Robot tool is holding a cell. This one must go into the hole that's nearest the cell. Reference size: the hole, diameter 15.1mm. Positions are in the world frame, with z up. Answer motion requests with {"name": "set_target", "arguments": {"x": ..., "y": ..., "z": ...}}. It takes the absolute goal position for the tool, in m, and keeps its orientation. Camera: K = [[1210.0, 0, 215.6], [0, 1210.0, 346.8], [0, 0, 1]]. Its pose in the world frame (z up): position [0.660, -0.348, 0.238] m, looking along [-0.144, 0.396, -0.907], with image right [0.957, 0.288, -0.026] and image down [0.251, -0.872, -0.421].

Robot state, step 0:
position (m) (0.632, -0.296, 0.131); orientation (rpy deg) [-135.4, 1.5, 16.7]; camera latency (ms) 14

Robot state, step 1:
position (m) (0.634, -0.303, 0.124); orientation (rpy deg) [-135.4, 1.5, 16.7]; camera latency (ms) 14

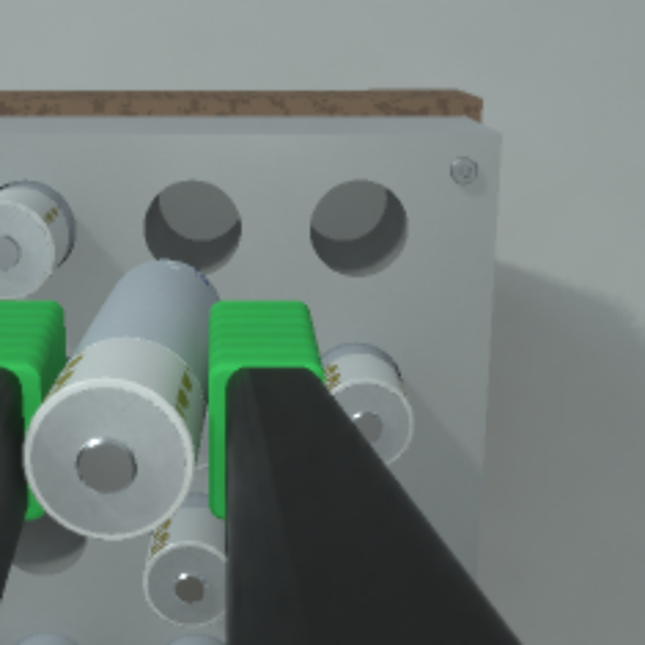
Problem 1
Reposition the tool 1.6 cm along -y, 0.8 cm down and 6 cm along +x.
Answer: {"name": "set_target", "arguments": {"x": 0.694, "y": -0.319, "z": 0.116}}

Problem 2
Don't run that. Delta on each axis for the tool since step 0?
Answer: (0.002, -0.007, -0.007)

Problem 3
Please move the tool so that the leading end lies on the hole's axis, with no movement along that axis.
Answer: {"name": "set_target", "arguments": {"x": 0.635, "y": -0.300, "z": 0.126}}
